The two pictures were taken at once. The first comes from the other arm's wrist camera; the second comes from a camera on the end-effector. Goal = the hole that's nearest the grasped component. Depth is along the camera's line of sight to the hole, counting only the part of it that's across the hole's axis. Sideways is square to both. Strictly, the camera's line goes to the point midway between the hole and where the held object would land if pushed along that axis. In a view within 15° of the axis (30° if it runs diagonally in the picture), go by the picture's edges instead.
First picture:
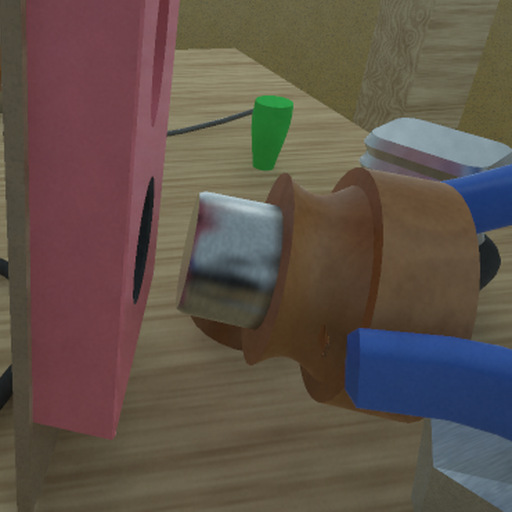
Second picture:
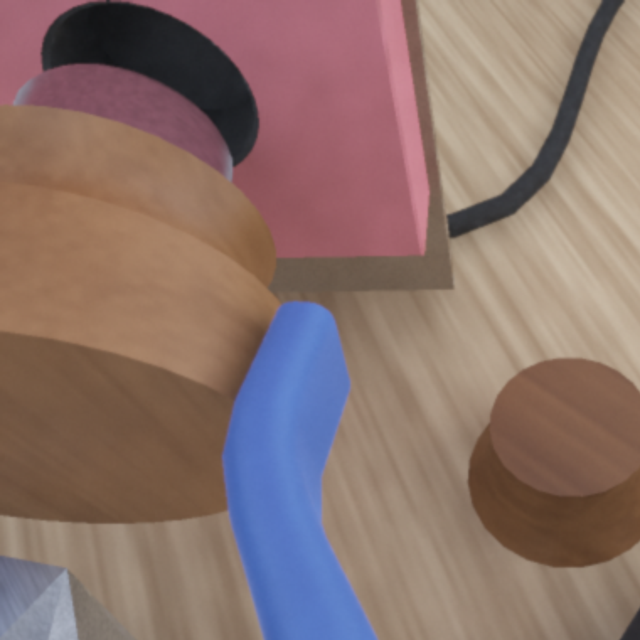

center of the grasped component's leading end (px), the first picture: (187, 250)
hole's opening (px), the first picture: (144, 239)
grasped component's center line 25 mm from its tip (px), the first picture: (286, 271)
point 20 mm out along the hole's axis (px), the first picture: (222, 251)
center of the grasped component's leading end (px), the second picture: (130, 143)
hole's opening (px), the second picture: (155, 98)
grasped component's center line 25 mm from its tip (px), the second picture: (98, 265)
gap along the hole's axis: 11.3 mm
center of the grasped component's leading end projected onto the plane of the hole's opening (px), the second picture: (148, 101)
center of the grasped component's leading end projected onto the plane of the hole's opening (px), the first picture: (143, 243)
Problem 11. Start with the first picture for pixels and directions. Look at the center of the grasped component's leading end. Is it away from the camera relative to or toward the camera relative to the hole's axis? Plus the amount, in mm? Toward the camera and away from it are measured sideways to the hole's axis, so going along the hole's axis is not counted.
0.9 mm toward
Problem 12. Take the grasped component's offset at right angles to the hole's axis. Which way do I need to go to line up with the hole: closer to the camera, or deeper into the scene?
Deeper into the scene.
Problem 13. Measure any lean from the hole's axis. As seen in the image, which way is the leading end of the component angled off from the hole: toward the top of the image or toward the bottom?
top
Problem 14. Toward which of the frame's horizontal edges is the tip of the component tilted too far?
Toward the top edge
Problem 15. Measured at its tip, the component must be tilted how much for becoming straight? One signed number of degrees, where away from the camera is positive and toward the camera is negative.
+5°
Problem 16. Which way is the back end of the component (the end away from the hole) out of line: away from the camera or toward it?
Away from the camera
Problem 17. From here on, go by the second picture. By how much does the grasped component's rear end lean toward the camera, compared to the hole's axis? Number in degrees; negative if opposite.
-3
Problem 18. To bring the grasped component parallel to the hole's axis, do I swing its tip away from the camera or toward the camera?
away
